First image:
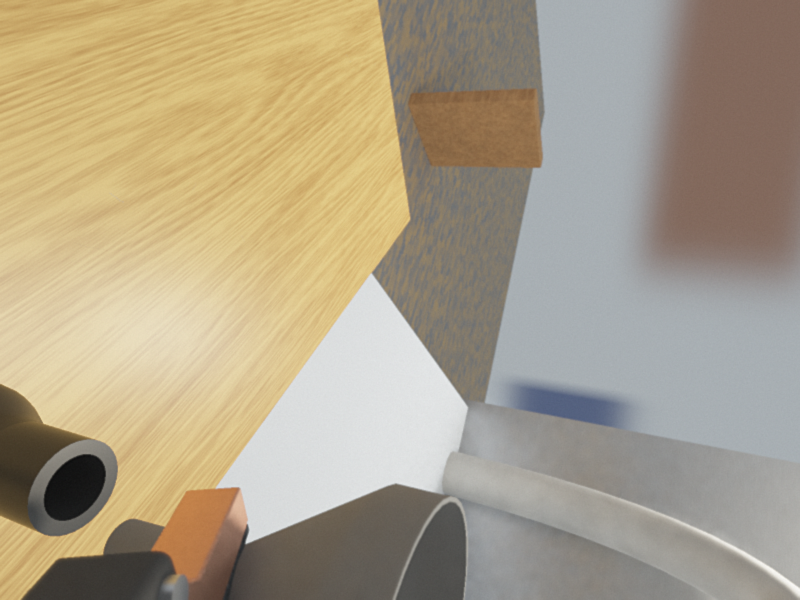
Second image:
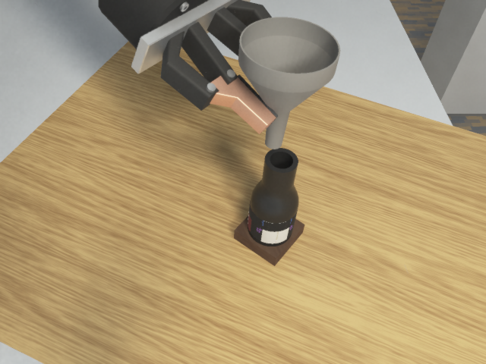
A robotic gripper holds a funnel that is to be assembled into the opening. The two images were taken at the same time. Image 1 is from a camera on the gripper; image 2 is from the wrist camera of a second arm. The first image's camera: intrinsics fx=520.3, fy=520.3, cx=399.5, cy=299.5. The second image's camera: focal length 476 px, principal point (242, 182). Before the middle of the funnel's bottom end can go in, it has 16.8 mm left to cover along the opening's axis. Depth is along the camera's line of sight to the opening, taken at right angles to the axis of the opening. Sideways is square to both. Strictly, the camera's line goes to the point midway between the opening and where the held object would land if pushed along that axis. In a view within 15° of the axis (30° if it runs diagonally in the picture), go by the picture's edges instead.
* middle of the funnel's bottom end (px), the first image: (124, 543)
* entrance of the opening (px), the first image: (76, 486)
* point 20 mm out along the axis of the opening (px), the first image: (143, 511)
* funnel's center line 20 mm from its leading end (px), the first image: (200, 571)
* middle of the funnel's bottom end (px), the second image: (273, 143)
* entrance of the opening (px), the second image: (281, 160)
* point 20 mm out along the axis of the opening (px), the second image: (285, 136)
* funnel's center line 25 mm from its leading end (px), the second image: (279, 109)
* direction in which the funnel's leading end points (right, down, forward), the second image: [-0.07, 0.65, 0.75]
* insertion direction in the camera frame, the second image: [-0.05, 0.64, 0.77]
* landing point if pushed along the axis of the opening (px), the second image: (270, 162)
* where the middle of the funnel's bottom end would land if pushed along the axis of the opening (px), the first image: (68, 521)

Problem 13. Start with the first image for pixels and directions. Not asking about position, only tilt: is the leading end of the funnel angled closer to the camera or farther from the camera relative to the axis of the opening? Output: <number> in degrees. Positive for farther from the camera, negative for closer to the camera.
1

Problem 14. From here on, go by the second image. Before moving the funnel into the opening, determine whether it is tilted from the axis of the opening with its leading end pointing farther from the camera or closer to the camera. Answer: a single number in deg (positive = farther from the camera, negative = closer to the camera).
-1
